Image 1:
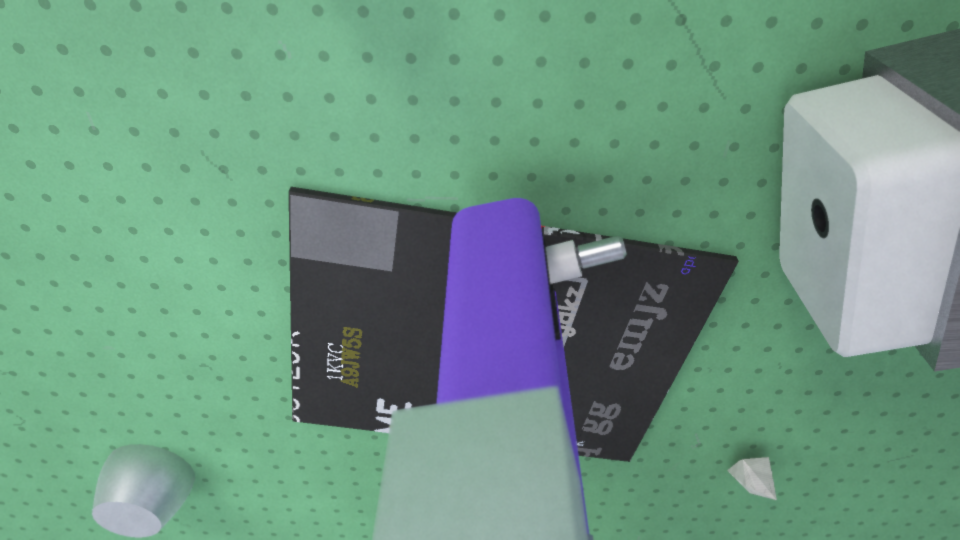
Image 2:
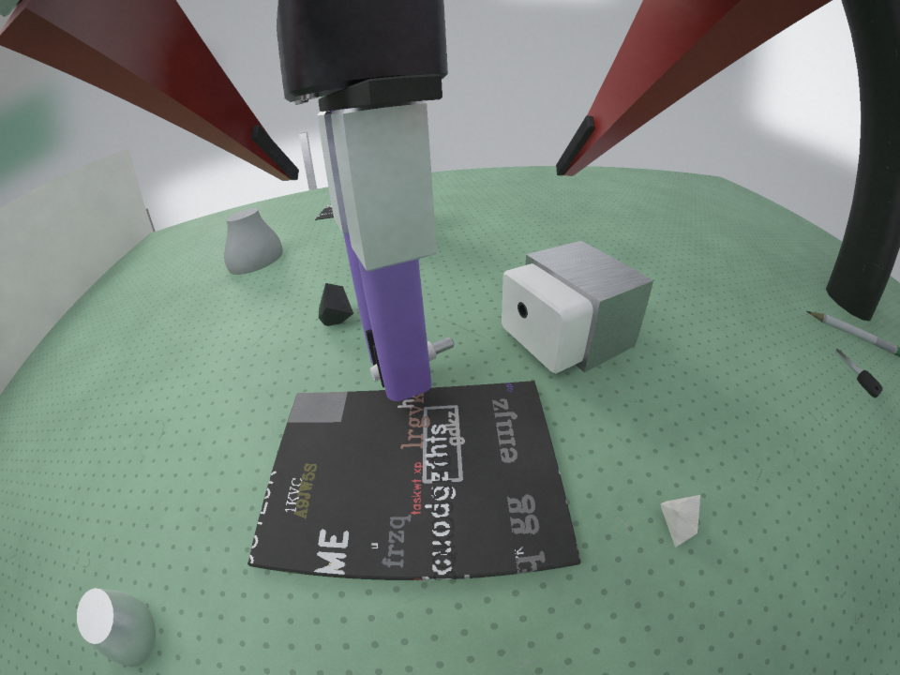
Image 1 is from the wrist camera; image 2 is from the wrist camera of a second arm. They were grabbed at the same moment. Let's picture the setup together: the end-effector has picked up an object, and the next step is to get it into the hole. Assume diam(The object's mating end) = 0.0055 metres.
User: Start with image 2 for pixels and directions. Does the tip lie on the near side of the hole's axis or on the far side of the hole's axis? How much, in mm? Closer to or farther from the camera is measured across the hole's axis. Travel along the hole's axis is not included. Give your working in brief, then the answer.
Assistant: Image 2: tip at x=452, y=341, hole at x=522, y=310
Image 1: tip at x=624, y=246, hole at x=820, y=218
Let g be the gap along the axis, d the offset away from image 2's camera, and s the offset downward in image 2
s ≈ 3.1 mm
In image 2 it looks 36.1 mm out along the axis: 0.85 g + 0.52 d = 36.1
In image 1 it looks -2.6 mm across the axis (down is positive): -1.0 d + 0.04 s = -2.6
Solving: g = 40.8 mm, d = 2.7 mm
Final answer: Far side, 2.7 mm
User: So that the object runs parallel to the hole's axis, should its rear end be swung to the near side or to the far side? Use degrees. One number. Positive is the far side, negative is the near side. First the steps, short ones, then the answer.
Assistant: If it were straight, the object would be seen about 70° from end-on
It's seen about 68° from end-on
Its rear end leans 70 - 68 = 2° to the near side, so its tip points to the far side
Final answer: +2
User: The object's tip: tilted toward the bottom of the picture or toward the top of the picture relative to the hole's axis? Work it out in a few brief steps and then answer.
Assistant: Tip at x=452, y=341
30 mm back along its center line: x=394, y=365
If it were straight, that would be at x=392, y=362
The difference has a component of 2.9 px toward the bottom of the picture
At about 2.23 px/mm, that's 2.9 / 2.23 = 1.3 mm
Its rear end leans asin(1.3 / 30) = 2° that way, so its tip points toward the top of the picture
Final answer: Up
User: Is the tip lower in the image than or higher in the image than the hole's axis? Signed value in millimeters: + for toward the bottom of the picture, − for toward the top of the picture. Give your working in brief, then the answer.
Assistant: Tip at x=452, y=341, hole at x=522, y=310
Gap along the axis ≈ 40.6 mm
Pushed straight in, it lands at x=522, y=316
Its miss has a component of 6.1 px toward the bottom of the picture
Scale that way ≈ 1.95 px/mm
Offset = 6.1 / 1.95 = 3.1 mm
Final answer: +3.1
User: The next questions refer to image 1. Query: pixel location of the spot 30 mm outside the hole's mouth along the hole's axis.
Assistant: x=676, y=247
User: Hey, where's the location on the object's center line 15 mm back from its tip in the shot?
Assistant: x=560, y=262
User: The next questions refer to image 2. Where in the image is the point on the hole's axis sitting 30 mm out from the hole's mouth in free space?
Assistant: x=471, y=327
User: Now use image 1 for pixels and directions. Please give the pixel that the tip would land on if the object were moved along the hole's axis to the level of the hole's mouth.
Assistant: x=811, y=207
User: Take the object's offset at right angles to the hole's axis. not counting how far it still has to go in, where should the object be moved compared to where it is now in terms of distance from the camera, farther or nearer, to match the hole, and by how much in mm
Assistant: nearer, 3.2 mm
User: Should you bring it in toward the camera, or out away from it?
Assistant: In toward the camera
